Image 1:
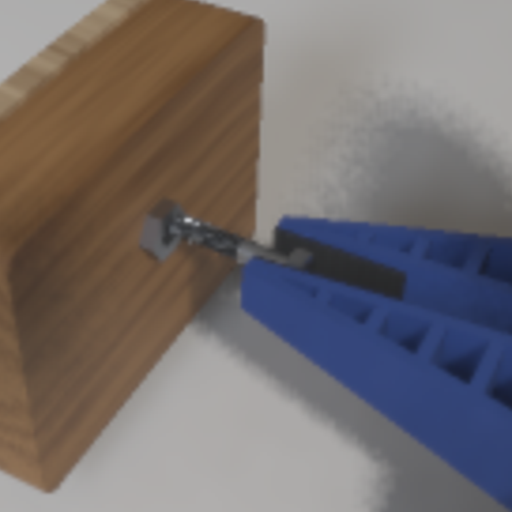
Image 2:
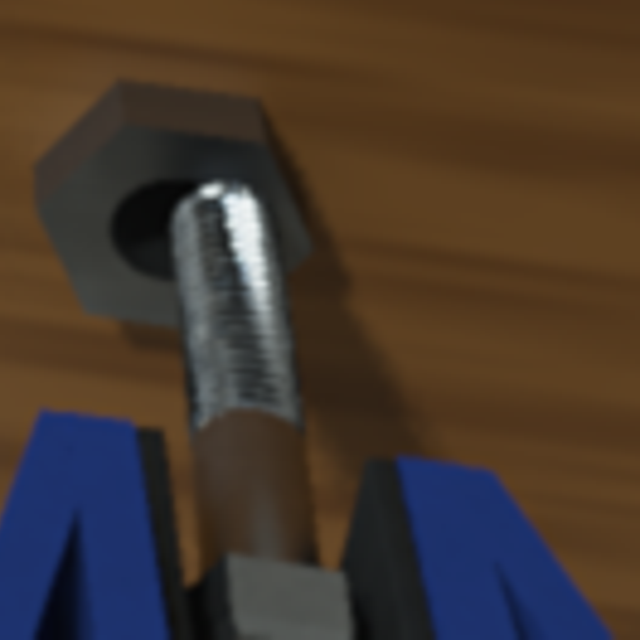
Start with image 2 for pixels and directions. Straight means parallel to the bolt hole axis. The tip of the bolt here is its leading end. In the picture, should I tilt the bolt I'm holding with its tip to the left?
Yes

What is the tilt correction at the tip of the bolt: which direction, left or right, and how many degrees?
Left, 2°

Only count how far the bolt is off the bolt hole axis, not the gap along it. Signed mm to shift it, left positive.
2.4 mm
